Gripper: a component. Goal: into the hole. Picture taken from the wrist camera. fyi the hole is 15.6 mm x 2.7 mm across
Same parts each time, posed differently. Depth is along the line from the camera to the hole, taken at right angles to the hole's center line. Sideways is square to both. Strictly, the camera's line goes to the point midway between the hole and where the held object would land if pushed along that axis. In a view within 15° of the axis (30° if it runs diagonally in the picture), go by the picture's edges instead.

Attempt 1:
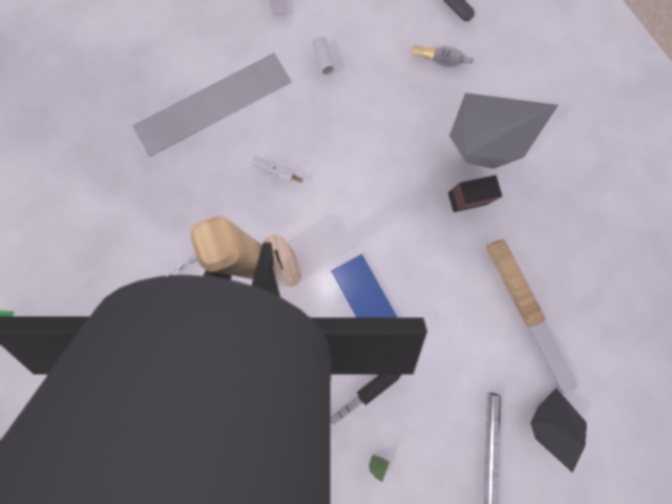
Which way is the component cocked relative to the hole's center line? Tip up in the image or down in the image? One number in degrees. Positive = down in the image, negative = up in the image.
0
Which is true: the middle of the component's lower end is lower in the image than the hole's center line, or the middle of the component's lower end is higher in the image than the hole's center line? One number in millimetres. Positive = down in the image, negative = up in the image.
10.1
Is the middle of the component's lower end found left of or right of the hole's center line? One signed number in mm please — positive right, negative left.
3.2
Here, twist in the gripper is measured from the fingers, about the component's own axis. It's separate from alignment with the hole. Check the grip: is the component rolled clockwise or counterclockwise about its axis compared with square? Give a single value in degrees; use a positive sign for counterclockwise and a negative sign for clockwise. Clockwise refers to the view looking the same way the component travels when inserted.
21
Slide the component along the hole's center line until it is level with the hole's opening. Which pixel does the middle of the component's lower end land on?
(282, 273)

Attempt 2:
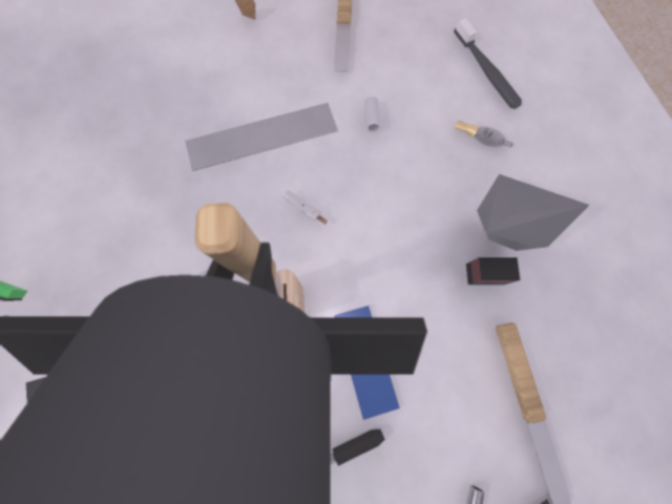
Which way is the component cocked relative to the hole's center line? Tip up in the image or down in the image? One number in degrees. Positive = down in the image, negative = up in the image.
0
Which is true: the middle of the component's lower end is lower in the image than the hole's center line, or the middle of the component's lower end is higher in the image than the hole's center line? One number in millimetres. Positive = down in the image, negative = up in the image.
-2.8
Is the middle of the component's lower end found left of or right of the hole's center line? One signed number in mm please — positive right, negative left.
-1.9
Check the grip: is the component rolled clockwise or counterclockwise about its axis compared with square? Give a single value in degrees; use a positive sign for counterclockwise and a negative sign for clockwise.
4
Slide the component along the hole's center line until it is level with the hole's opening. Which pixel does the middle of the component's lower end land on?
(282, 290)

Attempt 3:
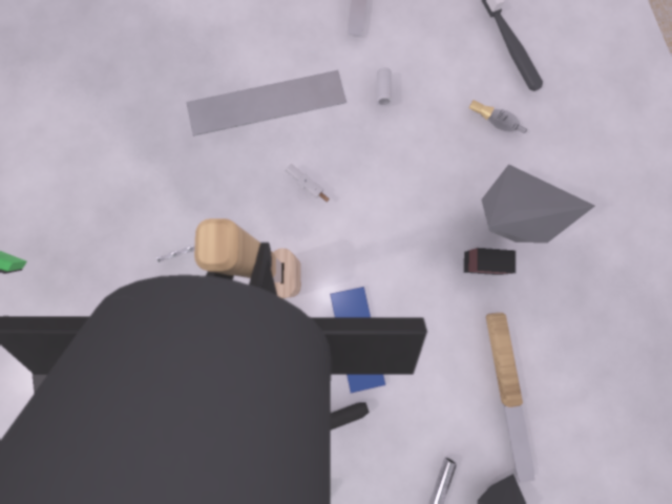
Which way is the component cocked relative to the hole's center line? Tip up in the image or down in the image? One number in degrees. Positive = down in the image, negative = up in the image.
0
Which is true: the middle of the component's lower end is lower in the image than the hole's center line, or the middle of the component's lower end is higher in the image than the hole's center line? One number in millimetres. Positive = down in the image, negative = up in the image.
0.0
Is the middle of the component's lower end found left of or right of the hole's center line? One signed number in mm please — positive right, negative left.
0.0
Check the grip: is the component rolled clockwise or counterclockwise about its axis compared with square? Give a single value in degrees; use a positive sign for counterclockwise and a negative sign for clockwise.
1
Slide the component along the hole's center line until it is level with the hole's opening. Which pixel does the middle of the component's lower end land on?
(282, 273)

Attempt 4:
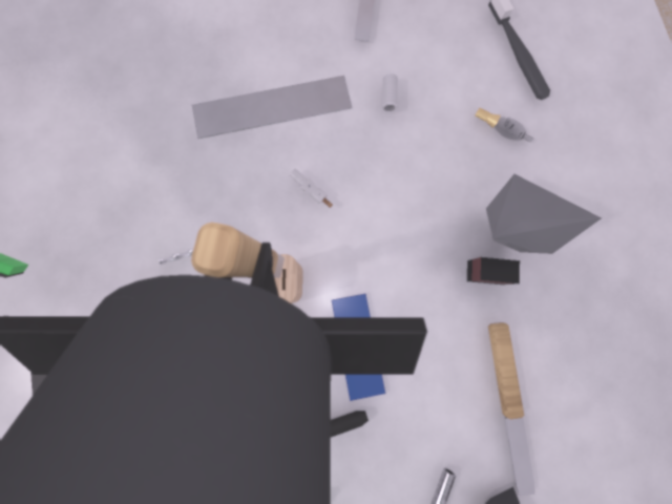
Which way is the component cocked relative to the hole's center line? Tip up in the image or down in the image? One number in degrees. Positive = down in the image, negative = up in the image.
-3
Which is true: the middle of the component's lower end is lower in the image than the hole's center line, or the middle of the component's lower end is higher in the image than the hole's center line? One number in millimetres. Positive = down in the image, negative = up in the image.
-7.9
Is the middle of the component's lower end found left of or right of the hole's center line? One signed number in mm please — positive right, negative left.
-0.4
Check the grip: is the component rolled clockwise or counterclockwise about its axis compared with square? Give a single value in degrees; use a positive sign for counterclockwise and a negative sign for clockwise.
-12
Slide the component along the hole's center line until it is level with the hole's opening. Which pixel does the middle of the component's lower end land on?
(283, 268)

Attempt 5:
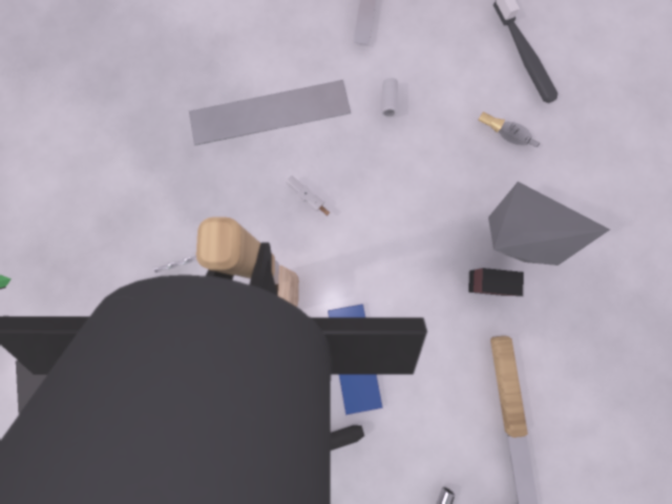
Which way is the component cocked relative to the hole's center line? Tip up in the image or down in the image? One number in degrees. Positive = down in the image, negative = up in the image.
0
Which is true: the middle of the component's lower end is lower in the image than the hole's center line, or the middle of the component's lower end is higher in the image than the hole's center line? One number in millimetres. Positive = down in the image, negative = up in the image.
-11.9
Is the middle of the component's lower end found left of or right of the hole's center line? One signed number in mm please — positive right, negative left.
1.5
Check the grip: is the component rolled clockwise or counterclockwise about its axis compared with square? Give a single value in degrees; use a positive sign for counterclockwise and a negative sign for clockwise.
0
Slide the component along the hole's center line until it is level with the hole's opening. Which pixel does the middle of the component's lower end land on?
(279, 274)

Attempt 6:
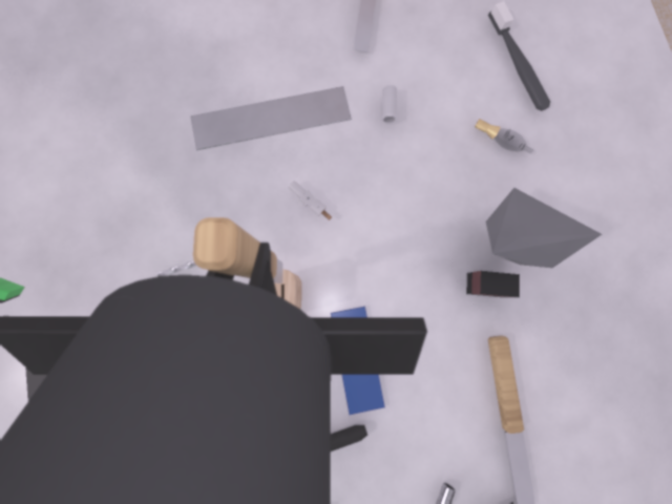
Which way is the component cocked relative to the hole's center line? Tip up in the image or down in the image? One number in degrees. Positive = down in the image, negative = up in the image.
0
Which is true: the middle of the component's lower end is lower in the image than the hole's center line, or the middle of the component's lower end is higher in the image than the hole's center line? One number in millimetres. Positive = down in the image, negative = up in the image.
-14.9
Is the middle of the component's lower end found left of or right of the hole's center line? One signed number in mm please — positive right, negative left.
0.6
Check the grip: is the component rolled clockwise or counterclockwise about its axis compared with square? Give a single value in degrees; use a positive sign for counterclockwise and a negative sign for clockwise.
0
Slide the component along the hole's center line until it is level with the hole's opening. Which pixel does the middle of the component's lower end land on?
(283, 274)

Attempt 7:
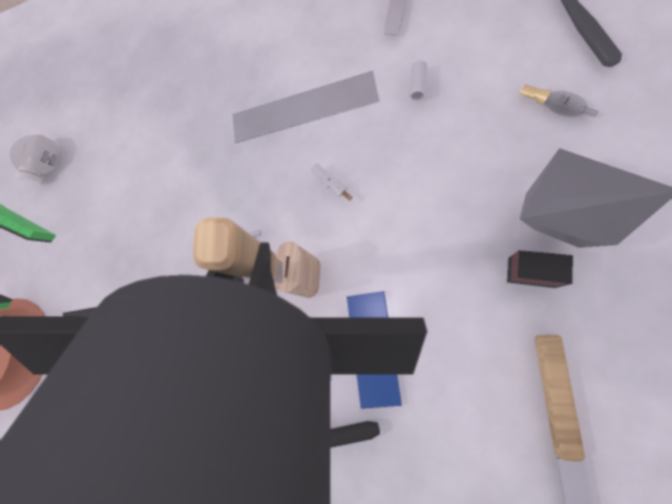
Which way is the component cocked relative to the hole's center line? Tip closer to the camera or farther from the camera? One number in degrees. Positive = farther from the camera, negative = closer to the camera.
15
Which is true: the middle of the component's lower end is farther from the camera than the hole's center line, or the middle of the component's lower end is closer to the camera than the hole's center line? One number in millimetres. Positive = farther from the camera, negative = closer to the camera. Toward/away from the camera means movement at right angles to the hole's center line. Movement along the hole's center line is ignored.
0.3
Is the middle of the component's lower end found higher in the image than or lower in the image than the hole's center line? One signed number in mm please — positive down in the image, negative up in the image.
5.7
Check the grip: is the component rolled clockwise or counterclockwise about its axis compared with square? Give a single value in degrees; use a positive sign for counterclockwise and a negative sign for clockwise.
0
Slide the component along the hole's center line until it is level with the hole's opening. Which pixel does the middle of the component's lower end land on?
(283, 273)

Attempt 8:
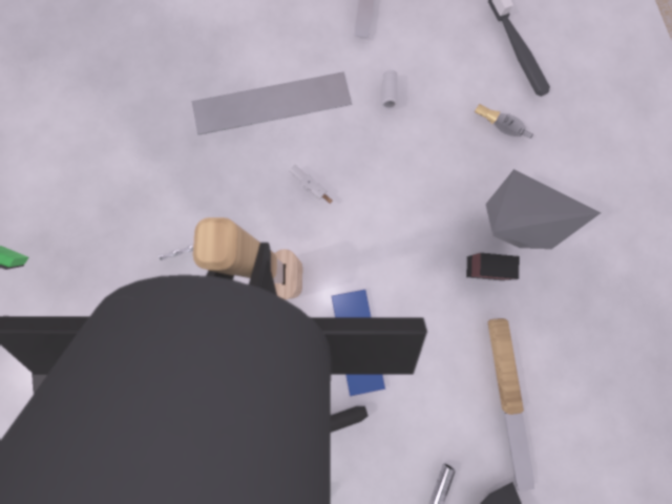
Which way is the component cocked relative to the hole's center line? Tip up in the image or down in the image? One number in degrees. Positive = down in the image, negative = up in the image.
0
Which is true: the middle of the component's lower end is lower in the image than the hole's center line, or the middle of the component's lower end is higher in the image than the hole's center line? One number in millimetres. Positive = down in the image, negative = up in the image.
0.0
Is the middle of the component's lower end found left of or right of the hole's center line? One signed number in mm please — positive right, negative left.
0.0
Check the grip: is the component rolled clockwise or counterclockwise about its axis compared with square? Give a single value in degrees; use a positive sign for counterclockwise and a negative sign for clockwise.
0
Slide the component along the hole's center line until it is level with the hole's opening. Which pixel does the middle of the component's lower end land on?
(283, 274)
